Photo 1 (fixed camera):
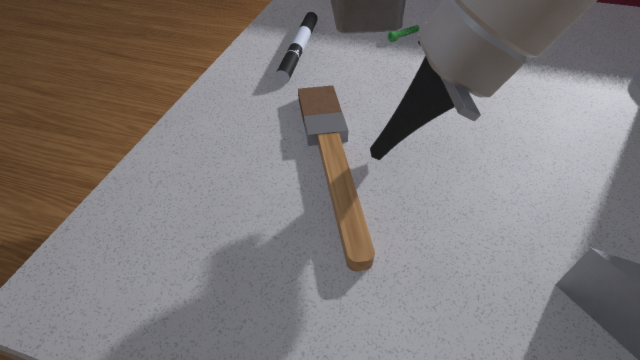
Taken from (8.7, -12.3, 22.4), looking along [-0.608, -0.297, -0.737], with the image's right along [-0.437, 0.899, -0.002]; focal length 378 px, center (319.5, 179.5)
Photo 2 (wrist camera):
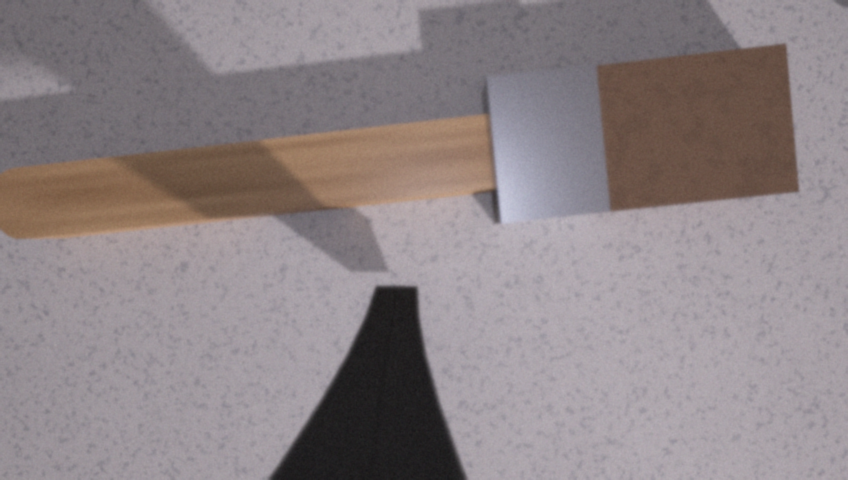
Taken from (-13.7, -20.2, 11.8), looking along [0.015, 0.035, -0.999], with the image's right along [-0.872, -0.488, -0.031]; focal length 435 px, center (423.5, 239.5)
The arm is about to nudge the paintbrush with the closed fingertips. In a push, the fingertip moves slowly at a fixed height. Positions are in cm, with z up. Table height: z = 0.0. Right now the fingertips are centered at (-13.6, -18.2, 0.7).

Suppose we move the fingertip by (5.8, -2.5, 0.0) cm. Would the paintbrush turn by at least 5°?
Yes.

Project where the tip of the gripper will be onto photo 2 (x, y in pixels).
(249, 102)

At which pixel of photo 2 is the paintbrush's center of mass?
(445, 160)

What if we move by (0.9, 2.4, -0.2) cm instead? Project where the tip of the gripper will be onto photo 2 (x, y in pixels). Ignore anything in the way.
(326, 357)

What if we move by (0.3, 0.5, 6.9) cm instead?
(282, 435)
